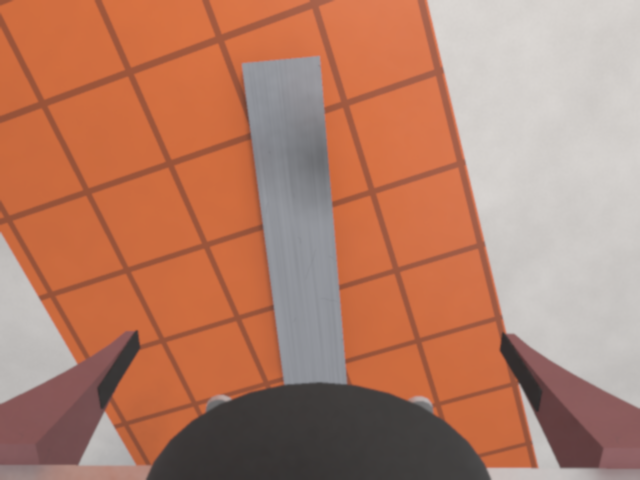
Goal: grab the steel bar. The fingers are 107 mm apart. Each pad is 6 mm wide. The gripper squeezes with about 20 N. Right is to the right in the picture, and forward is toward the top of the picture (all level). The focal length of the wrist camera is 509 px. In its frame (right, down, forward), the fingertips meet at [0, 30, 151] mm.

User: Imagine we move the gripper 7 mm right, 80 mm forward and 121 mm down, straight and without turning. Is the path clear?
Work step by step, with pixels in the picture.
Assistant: Path of the gripper's tip: [319, 340] to [336, 53]
Height above the table: 116 mm to -5 mm
After 140 mm, a finger hits the table at [217, 53].
Answer: No
